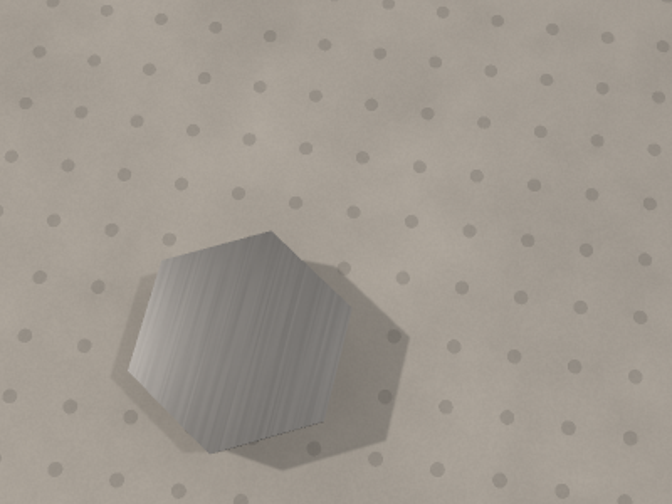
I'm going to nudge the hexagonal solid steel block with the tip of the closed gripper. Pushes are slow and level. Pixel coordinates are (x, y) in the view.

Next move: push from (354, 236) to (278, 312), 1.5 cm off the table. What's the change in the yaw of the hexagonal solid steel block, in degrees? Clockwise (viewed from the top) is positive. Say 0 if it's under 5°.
0
